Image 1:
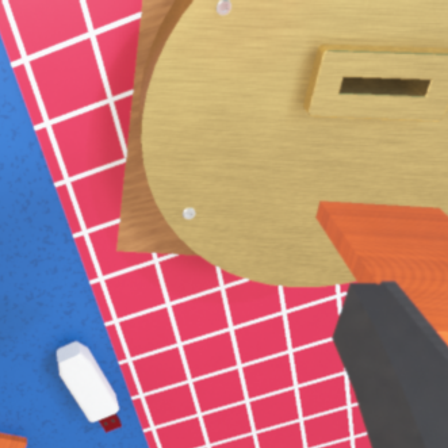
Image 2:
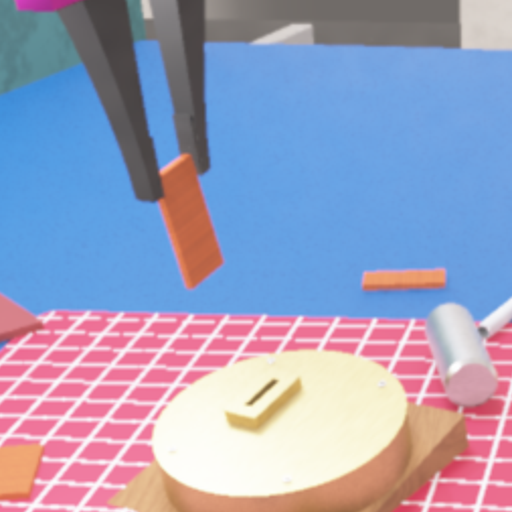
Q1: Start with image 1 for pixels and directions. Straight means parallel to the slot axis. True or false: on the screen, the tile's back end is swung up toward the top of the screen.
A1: True

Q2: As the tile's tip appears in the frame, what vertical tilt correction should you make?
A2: Tip tilted up

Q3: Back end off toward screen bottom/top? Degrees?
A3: Toward screen top, 5.2°

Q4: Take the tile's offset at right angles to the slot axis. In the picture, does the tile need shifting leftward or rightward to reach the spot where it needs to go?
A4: It needs shifting rightward.

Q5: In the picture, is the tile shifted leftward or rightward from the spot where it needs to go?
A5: It's shifted leftward.

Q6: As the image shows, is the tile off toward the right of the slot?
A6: No

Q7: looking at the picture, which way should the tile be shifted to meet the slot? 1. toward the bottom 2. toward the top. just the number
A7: 2
